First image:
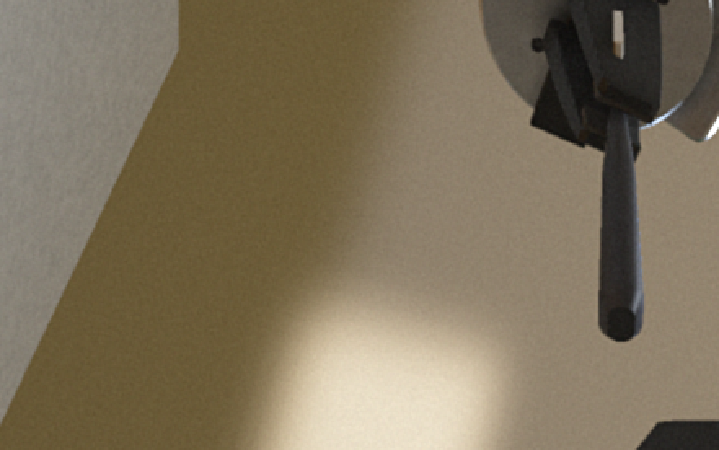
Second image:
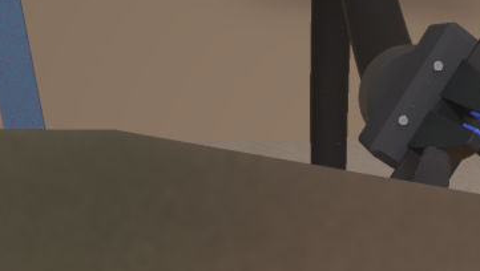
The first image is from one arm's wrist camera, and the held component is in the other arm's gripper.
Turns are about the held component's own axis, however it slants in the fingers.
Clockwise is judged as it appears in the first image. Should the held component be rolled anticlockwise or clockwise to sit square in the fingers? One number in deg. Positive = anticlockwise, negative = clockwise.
-20.6
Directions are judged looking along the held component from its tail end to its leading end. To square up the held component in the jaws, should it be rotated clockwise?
no
